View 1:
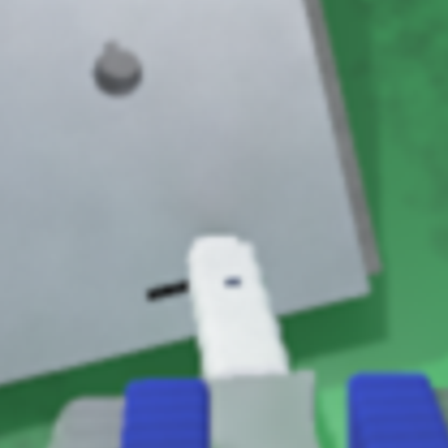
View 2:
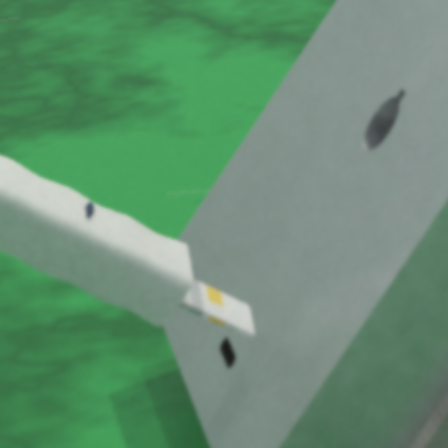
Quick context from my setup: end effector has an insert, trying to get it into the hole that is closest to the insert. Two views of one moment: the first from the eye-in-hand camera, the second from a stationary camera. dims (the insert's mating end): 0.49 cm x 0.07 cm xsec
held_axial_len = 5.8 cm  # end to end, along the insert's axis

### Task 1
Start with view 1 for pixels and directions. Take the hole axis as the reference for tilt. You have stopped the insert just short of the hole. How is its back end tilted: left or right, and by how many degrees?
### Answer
Right, 4°
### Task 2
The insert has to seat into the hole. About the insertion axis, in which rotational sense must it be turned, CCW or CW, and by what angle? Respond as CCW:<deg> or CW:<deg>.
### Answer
CCW:12
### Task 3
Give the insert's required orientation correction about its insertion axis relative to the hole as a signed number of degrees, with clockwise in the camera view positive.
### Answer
-12°
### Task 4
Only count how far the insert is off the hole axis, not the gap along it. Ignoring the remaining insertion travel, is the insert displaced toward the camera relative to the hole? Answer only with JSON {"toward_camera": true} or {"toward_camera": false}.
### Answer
{"toward_camera": true}
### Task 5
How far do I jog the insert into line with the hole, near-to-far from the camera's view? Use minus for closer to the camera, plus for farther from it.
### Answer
+6.6 mm
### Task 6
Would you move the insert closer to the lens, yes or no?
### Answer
No
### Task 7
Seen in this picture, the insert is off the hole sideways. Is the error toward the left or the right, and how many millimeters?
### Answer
Toward the right, 5.4 mm
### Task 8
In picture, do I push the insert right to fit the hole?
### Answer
No
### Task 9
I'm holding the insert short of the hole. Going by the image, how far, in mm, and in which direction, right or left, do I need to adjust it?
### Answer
5.4 mm, left
